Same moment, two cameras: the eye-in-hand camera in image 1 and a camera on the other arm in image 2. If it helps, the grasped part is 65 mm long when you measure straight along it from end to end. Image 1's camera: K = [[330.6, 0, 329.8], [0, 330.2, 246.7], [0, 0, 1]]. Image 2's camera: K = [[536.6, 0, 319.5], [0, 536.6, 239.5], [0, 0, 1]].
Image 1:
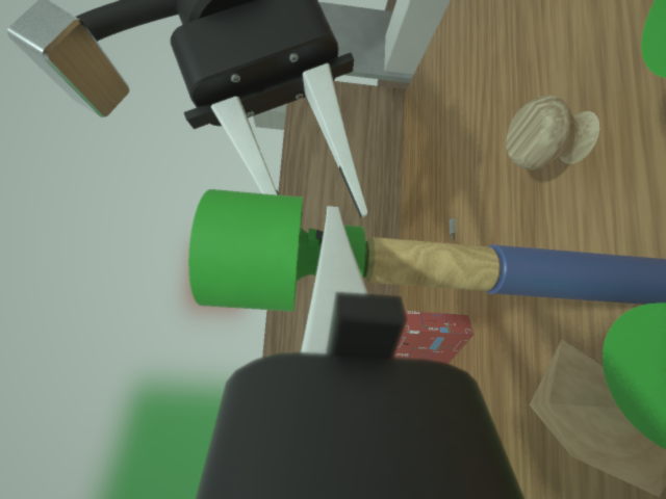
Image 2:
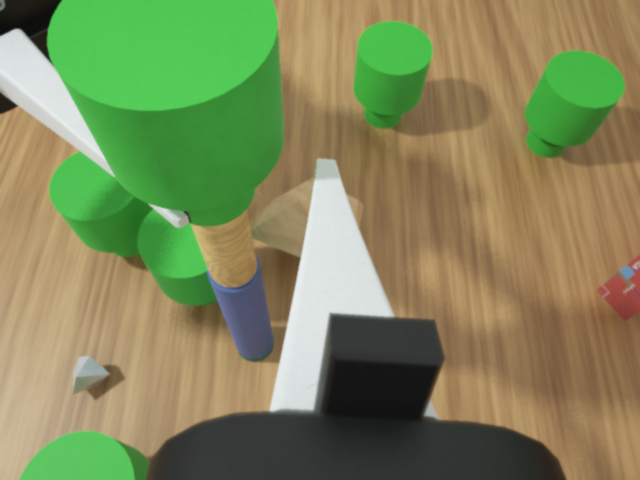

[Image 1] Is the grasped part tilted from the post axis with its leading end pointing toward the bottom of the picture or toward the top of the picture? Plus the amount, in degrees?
0.0°
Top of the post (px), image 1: [365, 259]
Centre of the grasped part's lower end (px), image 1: [359, 258]
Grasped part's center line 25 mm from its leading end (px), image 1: [303, 254]
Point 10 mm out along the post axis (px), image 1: [343, 257]
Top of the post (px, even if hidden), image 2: [212, 193]
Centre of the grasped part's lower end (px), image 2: [211, 188]
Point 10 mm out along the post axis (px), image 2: [207, 175]
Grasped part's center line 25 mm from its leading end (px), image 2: [197, 140]
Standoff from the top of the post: 2.7 mm
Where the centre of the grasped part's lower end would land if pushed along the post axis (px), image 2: [212, 193]
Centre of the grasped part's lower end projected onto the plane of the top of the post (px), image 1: [365, 259]
